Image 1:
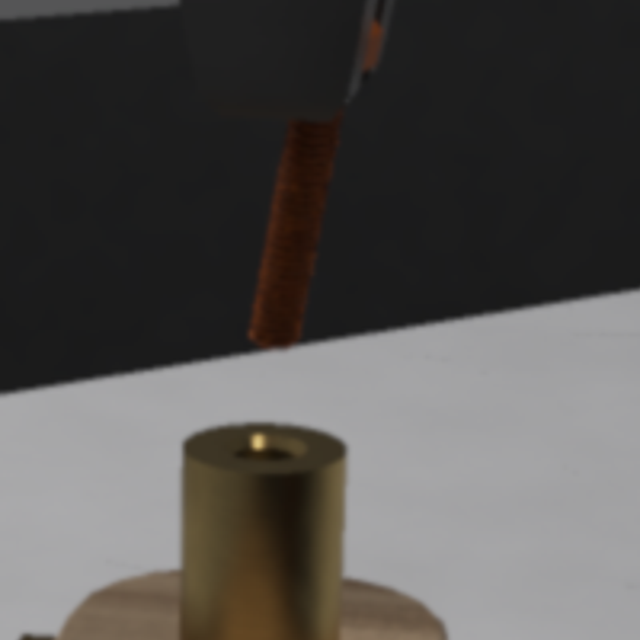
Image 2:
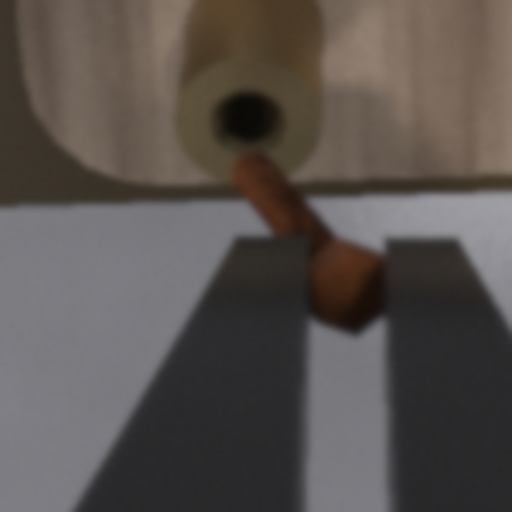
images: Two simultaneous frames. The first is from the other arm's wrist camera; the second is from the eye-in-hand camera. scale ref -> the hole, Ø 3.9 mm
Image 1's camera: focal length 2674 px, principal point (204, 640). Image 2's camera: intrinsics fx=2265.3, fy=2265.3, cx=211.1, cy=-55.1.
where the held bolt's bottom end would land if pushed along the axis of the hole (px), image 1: (270, 450)
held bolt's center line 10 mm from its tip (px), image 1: (300, 194)
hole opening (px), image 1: (264, 447)
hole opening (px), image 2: (248, 123)
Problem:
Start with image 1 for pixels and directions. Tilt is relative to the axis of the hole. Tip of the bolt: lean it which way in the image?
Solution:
Right
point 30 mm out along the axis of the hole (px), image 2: (227, 392)
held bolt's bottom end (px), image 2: (252, 171)
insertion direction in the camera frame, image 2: [0.05, -0.43, 0.90]
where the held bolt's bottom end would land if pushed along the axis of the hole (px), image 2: (255, 117)
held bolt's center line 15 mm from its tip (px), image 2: (321, 254)
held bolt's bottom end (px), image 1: (273, 337)
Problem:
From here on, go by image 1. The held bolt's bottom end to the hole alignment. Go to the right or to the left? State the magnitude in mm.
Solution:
0 mm
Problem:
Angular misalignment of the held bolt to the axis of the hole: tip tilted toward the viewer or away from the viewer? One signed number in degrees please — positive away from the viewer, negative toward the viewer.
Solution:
19.8
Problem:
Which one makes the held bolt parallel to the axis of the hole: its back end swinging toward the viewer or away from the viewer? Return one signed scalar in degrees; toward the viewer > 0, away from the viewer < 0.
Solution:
-19.8
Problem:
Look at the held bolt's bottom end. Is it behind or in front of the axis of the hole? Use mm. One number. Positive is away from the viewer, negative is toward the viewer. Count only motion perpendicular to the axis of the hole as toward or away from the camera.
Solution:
-1
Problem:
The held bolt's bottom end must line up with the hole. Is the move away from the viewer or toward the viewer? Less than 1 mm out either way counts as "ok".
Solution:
ok
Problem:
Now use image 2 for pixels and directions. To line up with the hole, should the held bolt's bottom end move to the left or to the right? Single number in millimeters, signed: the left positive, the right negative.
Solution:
0
